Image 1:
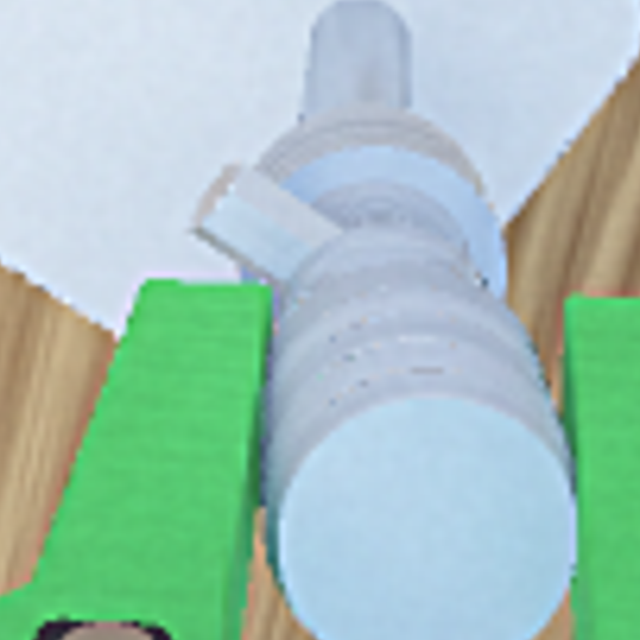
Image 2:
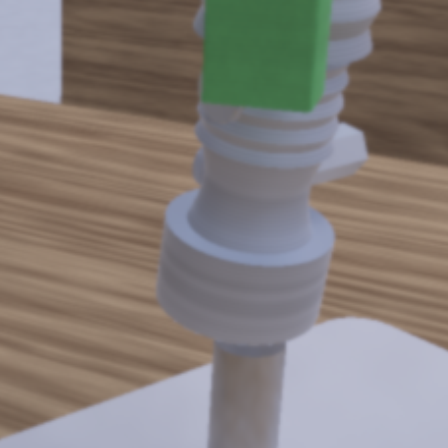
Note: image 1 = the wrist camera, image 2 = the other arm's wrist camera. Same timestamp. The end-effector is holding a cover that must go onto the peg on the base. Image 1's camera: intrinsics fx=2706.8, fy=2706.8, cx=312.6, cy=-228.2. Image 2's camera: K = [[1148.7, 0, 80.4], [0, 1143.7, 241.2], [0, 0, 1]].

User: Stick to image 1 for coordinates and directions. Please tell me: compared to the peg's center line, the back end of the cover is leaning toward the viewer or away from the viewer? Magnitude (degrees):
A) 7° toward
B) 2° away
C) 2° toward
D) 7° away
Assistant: A

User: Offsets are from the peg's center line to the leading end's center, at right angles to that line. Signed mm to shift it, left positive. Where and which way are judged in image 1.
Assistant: 1 mm

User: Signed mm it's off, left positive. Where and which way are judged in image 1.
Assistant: -1 mm

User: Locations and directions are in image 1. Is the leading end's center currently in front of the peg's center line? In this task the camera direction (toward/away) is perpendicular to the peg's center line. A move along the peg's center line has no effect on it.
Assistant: no

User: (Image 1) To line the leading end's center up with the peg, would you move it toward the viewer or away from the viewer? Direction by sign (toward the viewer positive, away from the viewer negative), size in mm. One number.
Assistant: +2

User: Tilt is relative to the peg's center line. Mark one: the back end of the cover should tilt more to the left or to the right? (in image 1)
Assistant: left

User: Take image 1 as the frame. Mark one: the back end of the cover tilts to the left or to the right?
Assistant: right
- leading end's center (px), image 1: (363, 225)
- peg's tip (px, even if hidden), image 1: (347, 172)
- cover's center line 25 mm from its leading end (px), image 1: (390, 354)
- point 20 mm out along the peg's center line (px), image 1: (336, 293)
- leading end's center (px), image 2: (236, 300)
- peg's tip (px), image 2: (249, 340)
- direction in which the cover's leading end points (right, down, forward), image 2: [-0.08, 0.87, 0.48]
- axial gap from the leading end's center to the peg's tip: 6 mm
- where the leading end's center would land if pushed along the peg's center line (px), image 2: (233, 343)
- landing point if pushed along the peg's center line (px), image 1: (365, 193)

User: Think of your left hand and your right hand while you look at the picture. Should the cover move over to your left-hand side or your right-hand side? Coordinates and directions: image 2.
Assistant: It should move over to the right-hand side.

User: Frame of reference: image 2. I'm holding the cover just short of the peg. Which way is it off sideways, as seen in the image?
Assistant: Left.
